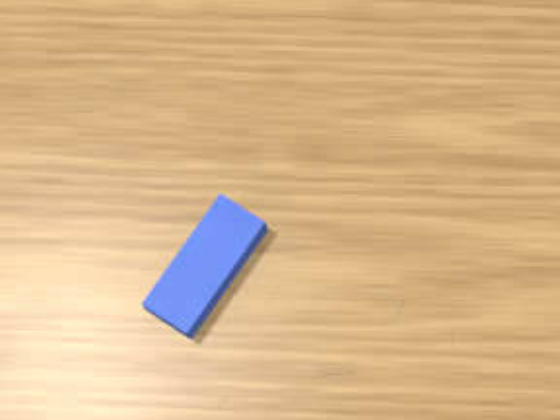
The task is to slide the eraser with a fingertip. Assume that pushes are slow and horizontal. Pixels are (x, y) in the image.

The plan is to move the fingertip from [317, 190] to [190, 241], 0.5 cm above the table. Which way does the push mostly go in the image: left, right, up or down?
left

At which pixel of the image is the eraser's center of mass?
[205, 266]

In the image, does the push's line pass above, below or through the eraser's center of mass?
Above it

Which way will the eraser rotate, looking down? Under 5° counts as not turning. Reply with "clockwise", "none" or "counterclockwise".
counterclockwise
